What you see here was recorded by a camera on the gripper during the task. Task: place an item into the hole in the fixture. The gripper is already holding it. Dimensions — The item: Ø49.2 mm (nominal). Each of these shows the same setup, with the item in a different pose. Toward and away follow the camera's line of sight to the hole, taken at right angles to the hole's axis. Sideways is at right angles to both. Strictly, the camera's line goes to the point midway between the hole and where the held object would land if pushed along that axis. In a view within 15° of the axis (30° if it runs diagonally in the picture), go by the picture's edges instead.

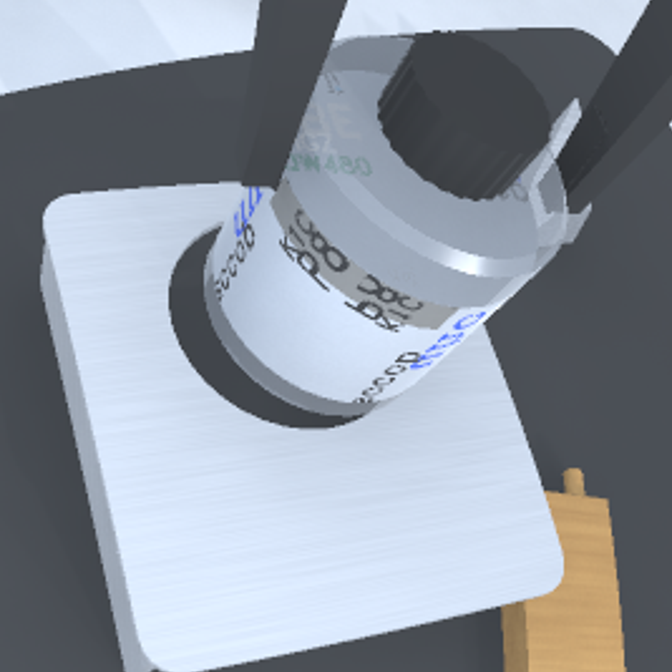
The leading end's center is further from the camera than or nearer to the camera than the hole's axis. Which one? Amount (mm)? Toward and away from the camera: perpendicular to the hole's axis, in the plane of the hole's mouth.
3.5 mm further
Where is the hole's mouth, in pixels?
(290,314)
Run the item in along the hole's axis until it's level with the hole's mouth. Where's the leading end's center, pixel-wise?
(312,313)

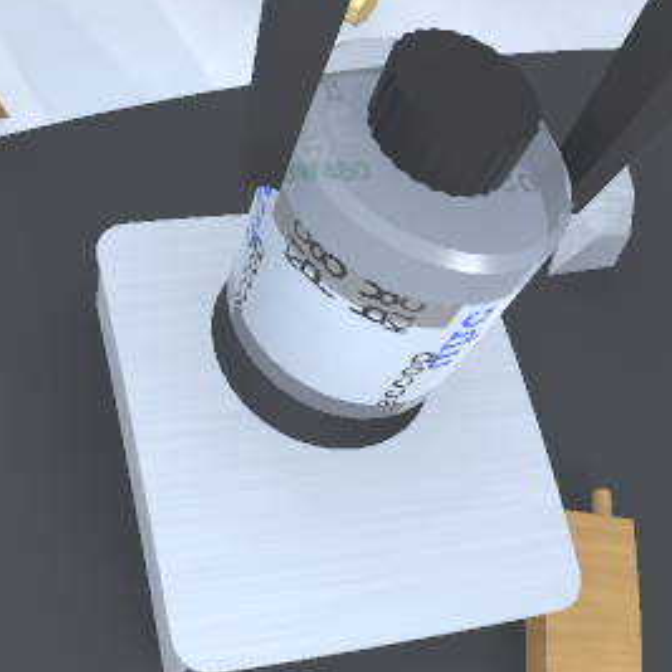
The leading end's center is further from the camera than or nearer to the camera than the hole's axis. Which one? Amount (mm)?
0.0 mm
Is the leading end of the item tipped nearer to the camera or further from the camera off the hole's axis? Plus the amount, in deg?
0°
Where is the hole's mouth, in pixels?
(326,340)
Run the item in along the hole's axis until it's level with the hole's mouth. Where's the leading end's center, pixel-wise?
(326,340)

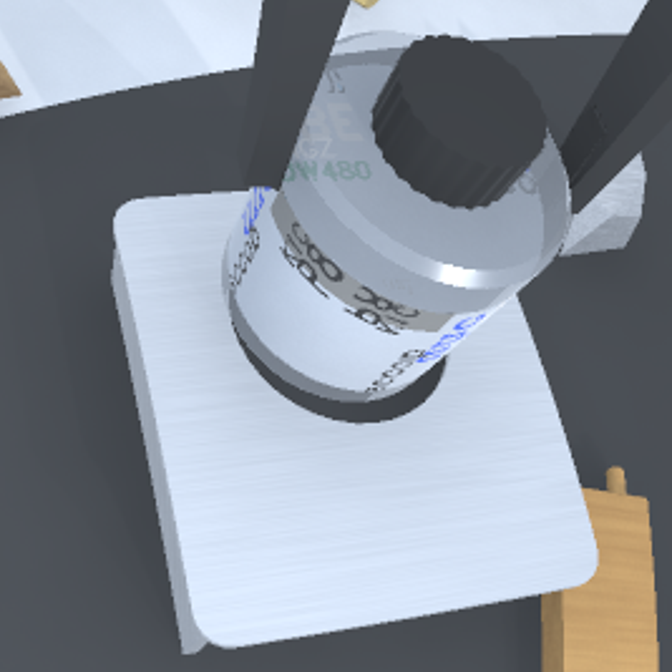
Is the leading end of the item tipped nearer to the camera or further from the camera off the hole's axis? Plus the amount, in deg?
4° further
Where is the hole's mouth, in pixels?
(343,315)
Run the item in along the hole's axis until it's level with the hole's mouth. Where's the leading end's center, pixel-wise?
(322,313)

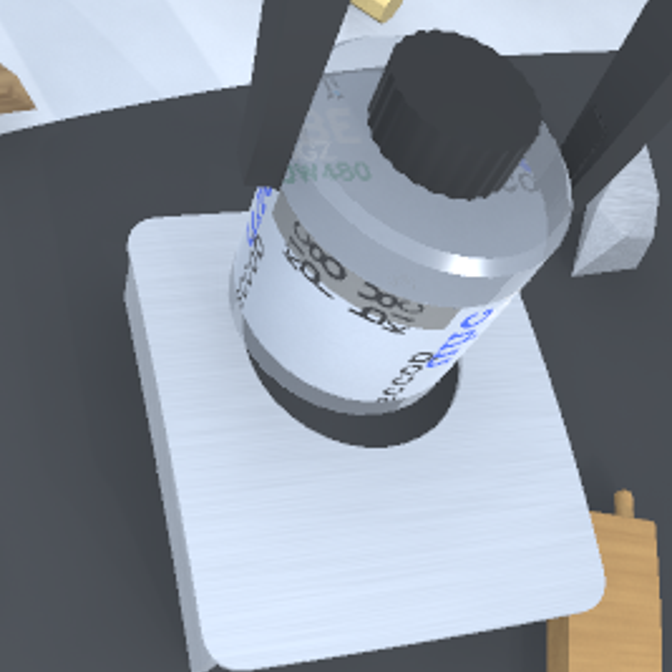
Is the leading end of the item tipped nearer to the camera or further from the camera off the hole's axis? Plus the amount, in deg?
1° further
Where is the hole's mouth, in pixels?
(356,338)
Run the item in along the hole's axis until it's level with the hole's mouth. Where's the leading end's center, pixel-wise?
(328,331)

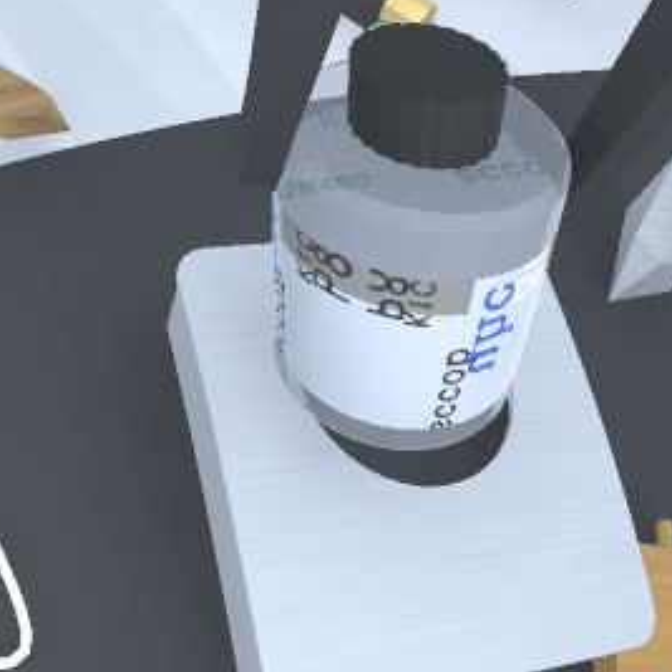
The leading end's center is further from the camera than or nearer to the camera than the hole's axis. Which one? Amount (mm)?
5.9 mm nearer
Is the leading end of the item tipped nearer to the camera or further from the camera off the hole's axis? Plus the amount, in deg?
3° nearer
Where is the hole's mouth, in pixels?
(410,373)
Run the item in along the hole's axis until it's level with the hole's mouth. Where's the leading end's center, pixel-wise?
(378,376)

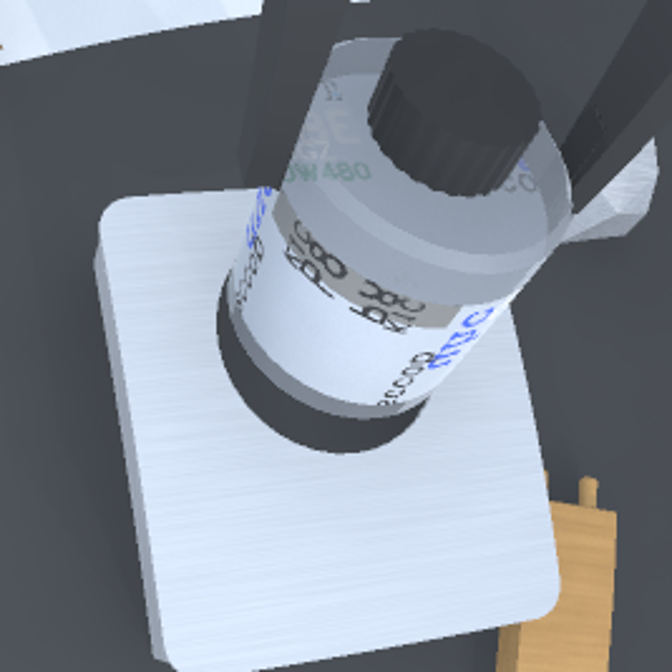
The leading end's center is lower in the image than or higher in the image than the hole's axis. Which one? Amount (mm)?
2.7 mm higher
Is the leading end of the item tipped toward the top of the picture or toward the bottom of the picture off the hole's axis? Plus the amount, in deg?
12° down
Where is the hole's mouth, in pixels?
(332,335)
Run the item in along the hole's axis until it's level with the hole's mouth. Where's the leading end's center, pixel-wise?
(331,323)

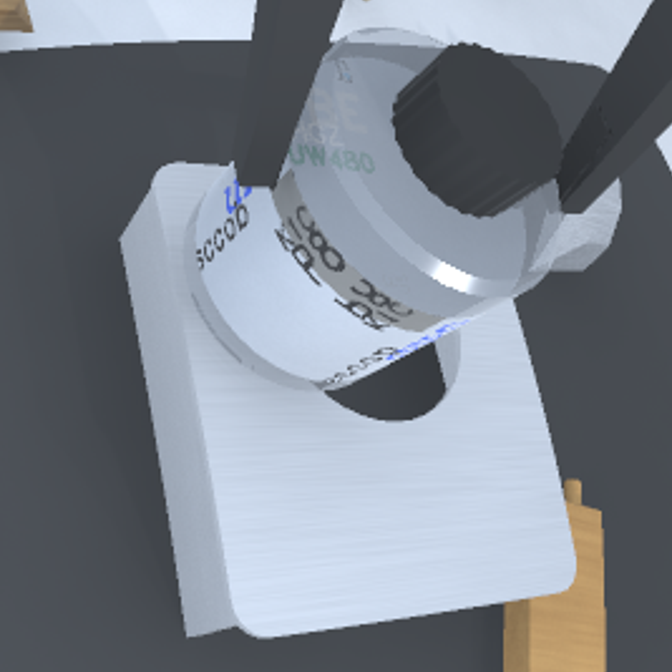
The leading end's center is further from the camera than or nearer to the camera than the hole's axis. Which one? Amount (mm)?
15.6 mm nearer
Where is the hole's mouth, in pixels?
(369,310)
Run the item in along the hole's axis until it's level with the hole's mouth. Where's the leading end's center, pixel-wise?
(280,289)

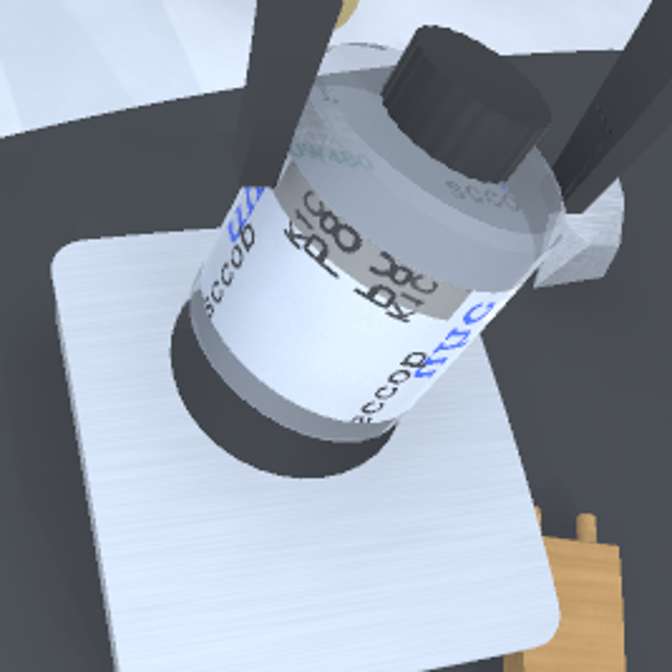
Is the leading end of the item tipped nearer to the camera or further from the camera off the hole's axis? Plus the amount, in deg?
16° nearer
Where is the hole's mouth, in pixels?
(292,362)
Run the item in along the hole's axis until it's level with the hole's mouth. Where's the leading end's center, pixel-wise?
(290,362)
